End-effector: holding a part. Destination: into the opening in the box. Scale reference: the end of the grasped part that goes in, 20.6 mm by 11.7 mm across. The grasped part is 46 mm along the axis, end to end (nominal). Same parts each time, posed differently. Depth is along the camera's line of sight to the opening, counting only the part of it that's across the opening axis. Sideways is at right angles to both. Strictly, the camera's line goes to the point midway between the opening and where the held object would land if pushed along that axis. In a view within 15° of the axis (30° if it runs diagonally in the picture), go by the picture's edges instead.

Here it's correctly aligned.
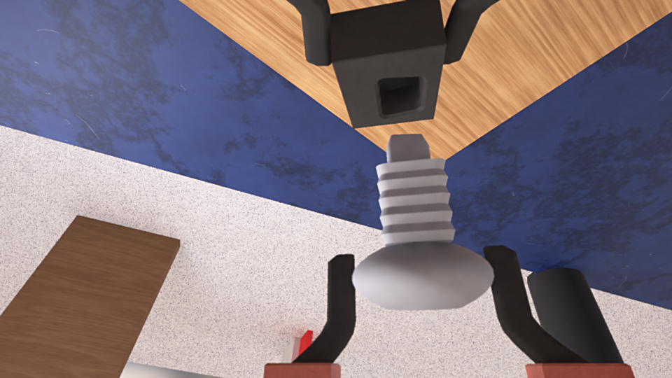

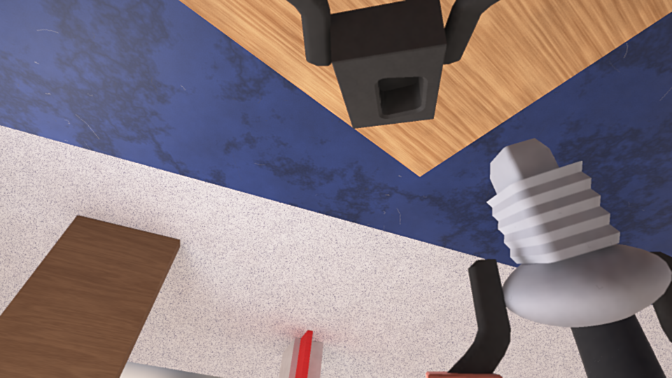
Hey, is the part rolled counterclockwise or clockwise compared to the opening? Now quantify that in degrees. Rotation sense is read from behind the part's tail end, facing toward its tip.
0°

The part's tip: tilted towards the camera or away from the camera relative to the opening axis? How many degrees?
Towards, 6°

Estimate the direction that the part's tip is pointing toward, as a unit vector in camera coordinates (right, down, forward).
[-0.28, -0.92, 0.26]

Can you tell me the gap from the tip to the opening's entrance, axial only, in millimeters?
20 mm

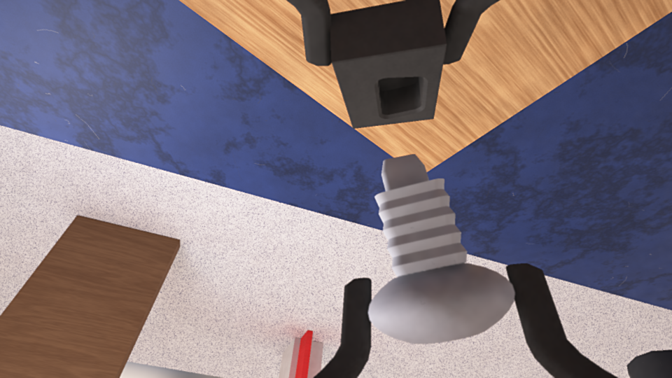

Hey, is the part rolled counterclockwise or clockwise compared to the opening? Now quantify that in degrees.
Counterclockwise, 2°

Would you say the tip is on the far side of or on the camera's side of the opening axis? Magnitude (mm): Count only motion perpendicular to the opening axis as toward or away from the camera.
Camera's side, 1 mm

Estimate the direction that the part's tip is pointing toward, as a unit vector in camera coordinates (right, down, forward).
[-0.19, -0.93, 0.31]

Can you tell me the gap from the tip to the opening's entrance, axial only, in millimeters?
23 mm

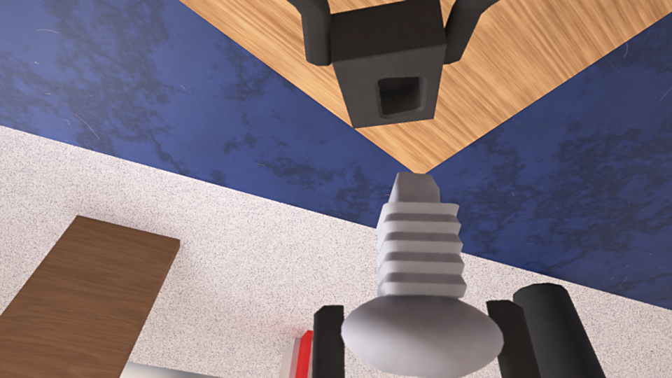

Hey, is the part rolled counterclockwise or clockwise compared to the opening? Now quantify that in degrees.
Clockwise, 9°

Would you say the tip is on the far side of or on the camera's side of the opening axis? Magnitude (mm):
Camera's side, 3 mm

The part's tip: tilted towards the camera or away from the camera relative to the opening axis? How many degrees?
Away, 6°

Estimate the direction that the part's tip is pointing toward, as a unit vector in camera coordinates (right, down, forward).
[0.04, -0.93, 0.37]

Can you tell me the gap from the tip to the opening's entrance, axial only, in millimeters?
29 mm
